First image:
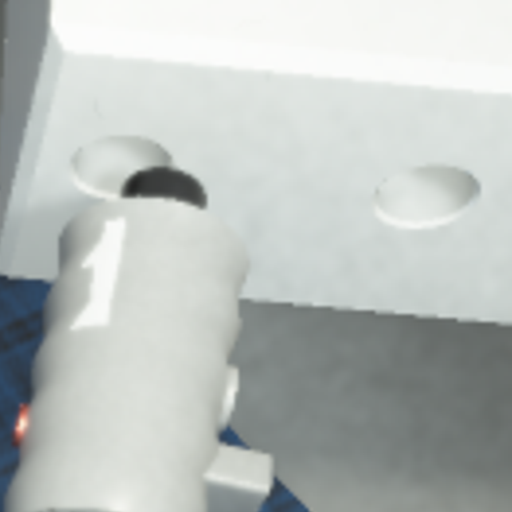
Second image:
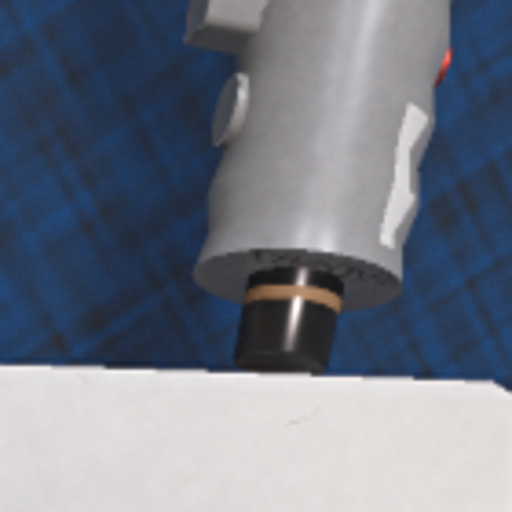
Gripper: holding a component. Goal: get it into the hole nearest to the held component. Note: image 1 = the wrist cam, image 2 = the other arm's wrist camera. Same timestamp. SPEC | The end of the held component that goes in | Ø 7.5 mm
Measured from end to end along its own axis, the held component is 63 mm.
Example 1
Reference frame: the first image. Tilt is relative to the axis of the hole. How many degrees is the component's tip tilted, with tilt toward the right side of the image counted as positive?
8°

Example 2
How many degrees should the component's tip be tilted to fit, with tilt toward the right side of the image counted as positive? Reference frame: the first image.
-8°

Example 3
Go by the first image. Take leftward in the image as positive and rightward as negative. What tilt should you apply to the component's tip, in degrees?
8°

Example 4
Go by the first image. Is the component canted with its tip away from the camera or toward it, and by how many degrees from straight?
Tip away from the camera, 2°

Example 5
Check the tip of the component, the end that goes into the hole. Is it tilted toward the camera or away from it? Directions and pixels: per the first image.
Away from it

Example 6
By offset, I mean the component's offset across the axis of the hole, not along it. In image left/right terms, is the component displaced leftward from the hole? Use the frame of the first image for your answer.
No

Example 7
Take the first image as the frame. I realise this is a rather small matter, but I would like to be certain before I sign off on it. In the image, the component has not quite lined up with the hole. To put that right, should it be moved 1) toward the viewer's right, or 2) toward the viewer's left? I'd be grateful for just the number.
2

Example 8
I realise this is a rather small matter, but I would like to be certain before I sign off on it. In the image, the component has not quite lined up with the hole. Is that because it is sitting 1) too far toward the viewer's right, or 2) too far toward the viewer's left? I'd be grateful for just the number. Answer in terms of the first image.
1
